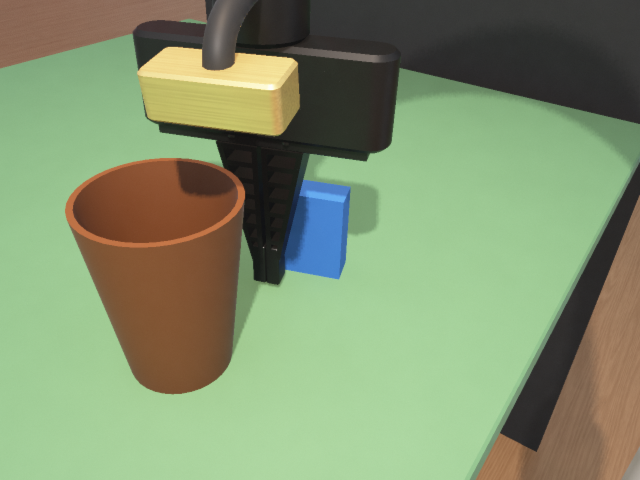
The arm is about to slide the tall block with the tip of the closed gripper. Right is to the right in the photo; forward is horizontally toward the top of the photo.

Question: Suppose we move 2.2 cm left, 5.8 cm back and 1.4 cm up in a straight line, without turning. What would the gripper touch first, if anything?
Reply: The cup
